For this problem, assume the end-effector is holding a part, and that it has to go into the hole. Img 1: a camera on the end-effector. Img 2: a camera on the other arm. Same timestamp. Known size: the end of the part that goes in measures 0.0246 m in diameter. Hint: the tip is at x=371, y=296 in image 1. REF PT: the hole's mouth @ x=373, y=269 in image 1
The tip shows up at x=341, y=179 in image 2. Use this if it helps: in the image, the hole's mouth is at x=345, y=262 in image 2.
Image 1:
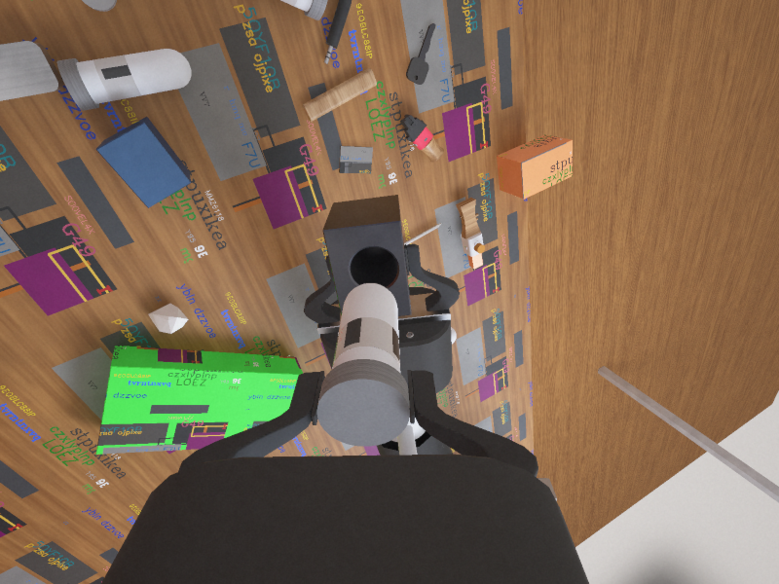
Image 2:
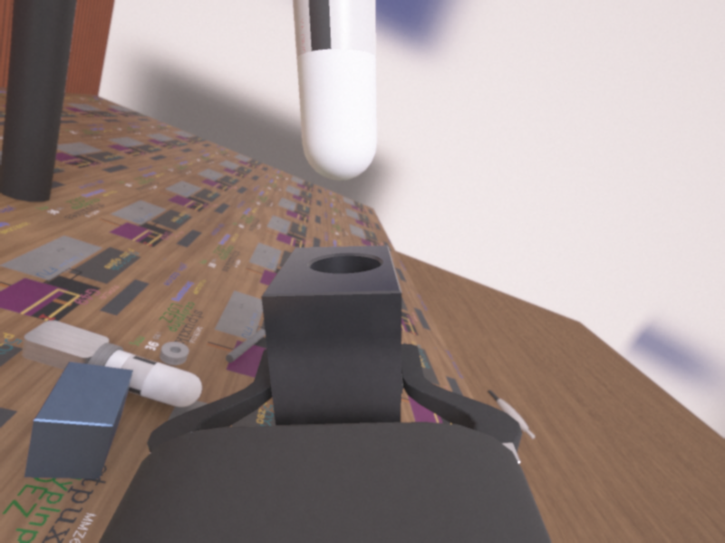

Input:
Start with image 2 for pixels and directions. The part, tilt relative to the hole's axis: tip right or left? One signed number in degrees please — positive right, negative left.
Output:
0
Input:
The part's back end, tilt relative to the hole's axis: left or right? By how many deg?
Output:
0°
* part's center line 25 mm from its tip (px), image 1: x=369, y=326
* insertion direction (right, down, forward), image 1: [-0.01, -0.49, 0.87]
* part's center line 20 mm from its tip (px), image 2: x=338, y=117
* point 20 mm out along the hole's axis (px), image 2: x=343, y=207
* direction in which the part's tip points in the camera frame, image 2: [0.02, 0.95, 0.30]
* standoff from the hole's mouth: 29.4 mm
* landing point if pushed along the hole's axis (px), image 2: x=344, y=262
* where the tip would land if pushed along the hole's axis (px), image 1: x=373, y=269
